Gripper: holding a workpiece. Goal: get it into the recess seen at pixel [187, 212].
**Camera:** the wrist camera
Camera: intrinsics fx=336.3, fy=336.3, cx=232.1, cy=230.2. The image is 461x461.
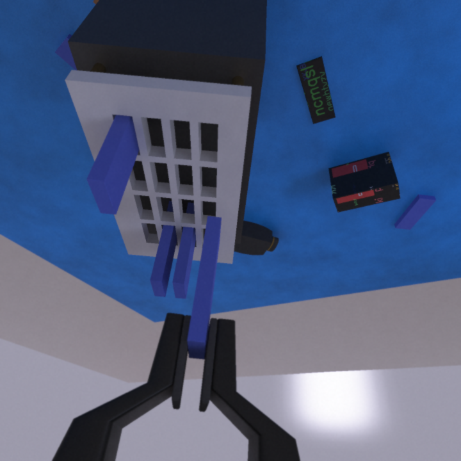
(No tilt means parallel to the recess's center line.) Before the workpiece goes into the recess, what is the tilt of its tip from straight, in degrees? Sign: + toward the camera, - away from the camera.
-2°

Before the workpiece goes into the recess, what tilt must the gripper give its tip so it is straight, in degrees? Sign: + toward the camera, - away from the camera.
+2°

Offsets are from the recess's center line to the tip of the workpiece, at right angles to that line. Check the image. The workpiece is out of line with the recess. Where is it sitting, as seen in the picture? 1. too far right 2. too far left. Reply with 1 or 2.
1

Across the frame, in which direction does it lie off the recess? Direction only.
right

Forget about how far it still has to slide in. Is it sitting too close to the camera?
Yes

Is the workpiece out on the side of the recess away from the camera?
No

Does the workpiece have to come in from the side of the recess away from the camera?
No
